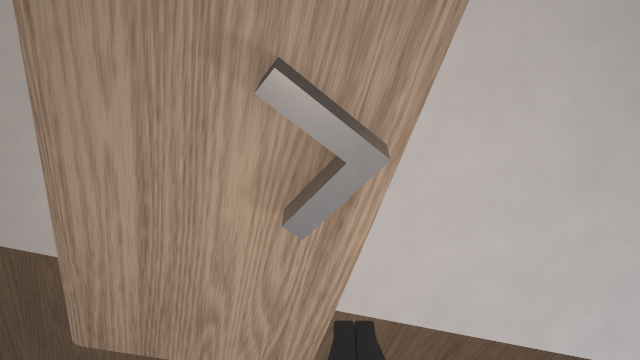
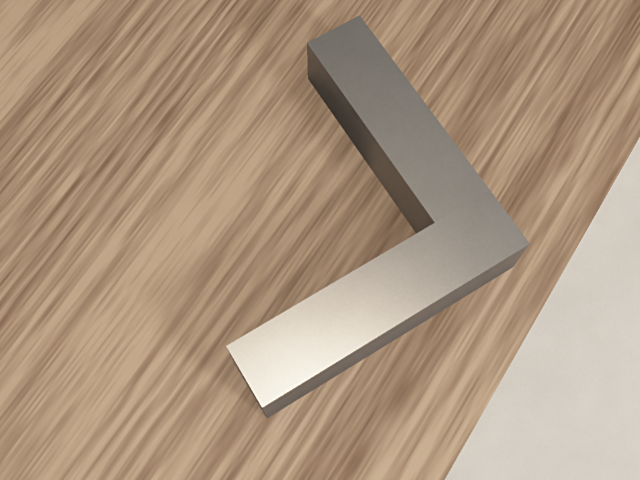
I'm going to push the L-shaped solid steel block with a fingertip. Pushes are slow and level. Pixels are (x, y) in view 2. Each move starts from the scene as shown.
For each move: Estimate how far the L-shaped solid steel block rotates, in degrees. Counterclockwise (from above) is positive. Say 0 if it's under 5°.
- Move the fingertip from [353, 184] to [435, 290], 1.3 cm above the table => 0
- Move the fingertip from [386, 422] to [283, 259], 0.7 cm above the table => -36
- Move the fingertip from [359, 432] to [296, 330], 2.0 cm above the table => -16
